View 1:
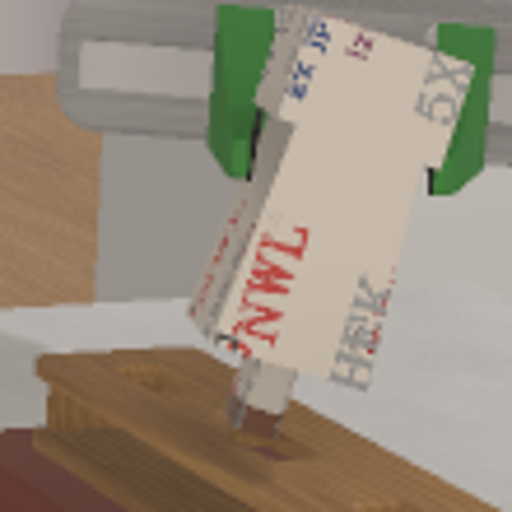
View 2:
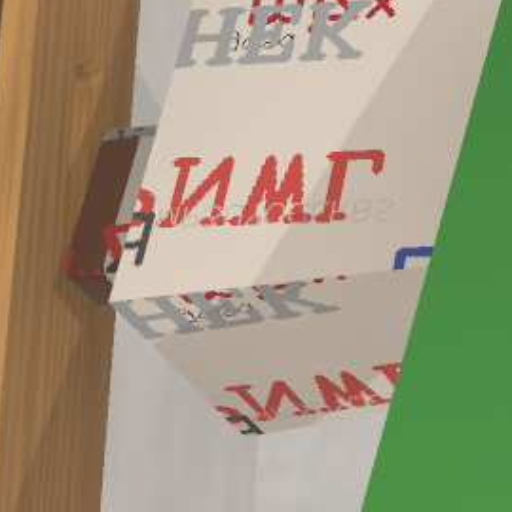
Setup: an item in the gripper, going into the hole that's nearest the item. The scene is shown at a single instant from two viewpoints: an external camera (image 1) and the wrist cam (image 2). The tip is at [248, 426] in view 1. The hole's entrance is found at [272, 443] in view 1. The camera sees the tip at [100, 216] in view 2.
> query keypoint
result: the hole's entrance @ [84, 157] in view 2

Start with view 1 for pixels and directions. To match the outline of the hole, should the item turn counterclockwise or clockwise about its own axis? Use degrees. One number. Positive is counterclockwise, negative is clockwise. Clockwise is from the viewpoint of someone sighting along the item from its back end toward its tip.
20
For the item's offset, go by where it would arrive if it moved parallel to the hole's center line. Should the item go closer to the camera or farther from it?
Closer
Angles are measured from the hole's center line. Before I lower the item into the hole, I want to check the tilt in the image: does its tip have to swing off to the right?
Yes
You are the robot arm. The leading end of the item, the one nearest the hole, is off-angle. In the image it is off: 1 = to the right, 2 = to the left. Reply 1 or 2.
2
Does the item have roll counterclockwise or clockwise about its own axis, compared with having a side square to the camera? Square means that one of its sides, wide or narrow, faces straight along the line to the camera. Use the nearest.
Counterclockwise
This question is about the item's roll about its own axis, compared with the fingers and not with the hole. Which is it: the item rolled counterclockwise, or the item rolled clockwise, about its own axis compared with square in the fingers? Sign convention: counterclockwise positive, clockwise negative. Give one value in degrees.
10
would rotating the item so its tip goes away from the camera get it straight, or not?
yes
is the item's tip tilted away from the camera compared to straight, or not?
no
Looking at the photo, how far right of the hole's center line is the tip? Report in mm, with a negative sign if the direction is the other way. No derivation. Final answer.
-4
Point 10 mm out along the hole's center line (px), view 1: [275, 390]
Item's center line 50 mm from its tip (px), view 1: [335, 165]
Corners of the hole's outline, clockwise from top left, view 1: [227, 431], [268, 428], [318, 456], [275, 459]
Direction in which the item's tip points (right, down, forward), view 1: [-0.31, 0.94, 0.13]
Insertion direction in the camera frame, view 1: [-0.06, 0.96, 0.26]
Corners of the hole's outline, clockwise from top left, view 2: [80, 56], [102, 80], [87, 255], [64, 239]
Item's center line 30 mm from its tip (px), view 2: [358, 196]
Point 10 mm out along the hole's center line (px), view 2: [177, 157]
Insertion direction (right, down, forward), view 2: [-1.00, -0.01, -0.02]
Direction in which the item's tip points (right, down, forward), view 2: [-0.97, 0.08, 0.25]
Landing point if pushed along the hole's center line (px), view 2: [84, 216]
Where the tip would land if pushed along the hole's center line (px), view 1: [248, 435]
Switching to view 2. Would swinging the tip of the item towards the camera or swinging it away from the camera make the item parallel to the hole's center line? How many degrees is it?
Towards, 16°
